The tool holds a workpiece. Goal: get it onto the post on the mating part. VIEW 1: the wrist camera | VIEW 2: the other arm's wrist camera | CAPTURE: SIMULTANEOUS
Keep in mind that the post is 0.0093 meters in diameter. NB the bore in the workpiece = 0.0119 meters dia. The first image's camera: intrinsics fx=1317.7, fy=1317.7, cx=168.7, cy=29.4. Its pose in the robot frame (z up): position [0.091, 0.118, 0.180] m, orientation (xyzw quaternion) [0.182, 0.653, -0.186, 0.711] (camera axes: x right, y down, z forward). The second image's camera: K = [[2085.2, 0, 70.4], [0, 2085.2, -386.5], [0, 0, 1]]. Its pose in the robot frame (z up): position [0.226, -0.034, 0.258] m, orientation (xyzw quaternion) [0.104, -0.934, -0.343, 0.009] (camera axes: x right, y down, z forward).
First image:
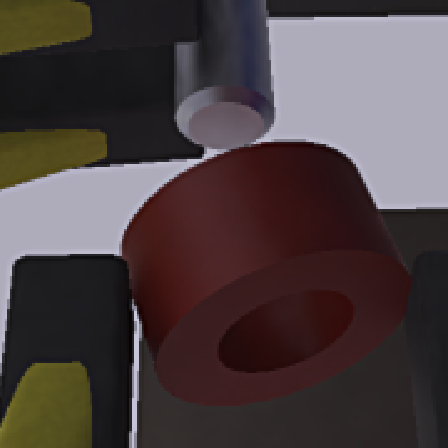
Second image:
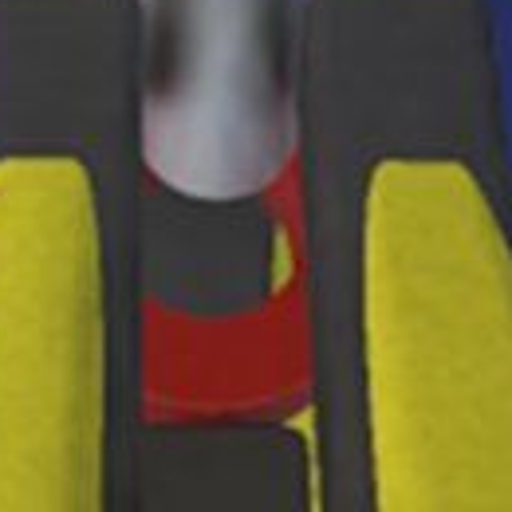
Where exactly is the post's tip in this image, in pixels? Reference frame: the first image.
[225, 126]
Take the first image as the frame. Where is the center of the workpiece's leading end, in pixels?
[242, 221]
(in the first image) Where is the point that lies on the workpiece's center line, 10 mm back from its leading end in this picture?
[280, 318]
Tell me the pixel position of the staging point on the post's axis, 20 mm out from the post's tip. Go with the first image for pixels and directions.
[234, 314]
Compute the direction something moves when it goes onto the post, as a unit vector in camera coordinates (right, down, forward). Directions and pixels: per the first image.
[-0.01, -0.73, 0.69]
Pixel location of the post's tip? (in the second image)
[216, 137]
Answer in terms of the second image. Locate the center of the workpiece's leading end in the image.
[207, 219]
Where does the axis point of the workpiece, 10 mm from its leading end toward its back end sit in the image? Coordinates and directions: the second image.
[201, 260]
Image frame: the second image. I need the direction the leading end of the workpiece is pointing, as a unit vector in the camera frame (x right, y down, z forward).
[-0.02, -0.52, -0.86]
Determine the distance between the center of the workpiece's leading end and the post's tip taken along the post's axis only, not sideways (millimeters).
10.5 mm
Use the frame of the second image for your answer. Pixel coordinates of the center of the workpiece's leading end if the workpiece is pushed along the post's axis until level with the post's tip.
[210, 122]
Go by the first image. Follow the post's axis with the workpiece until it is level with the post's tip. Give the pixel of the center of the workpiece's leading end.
[237, 128]
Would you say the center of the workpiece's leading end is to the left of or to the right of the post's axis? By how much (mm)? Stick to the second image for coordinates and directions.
left, 0.4 mm
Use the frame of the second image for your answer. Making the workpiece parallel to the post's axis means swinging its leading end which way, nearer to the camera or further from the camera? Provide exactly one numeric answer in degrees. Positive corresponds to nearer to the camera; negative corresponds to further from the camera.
-16
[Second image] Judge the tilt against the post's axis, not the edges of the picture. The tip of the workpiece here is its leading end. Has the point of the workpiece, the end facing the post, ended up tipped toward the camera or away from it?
Toward the camera
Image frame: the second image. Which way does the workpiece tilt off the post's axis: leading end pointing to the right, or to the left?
right
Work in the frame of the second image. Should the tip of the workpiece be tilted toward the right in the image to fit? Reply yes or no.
no
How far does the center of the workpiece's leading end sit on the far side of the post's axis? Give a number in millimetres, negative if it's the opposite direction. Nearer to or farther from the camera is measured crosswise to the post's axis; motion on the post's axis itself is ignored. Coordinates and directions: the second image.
+1.0
